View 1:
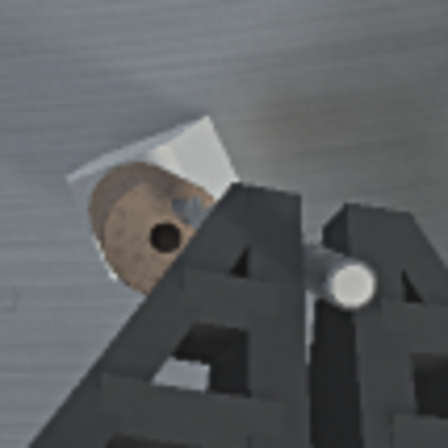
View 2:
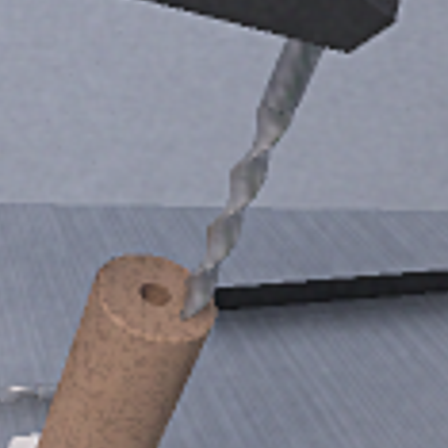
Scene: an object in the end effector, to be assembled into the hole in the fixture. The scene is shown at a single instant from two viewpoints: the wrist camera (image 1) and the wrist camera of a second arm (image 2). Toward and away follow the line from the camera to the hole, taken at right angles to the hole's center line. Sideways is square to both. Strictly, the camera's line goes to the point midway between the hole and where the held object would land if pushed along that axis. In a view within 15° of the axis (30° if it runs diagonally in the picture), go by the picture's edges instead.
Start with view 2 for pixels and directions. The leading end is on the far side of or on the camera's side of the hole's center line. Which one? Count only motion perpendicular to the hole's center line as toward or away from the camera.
camera's side
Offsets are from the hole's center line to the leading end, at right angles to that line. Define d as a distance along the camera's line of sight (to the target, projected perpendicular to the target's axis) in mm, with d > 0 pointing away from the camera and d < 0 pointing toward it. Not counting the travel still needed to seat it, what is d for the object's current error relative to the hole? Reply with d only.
-0.9
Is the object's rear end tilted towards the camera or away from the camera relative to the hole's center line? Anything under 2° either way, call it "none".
towards
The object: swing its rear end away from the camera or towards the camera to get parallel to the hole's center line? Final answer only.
away
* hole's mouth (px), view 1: [166, 237]
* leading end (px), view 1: [185, 207]
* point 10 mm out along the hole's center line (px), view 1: [176, 249]
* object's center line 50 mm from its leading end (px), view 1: [342, 281]
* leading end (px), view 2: [187, 311]
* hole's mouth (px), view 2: [155, 294]
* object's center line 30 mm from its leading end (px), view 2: [284, 90]
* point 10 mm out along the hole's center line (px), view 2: [183, 224]
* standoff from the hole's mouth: 0.3 mm
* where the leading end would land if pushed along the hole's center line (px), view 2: [187, 313]
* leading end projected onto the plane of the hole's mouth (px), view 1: [185, 207]
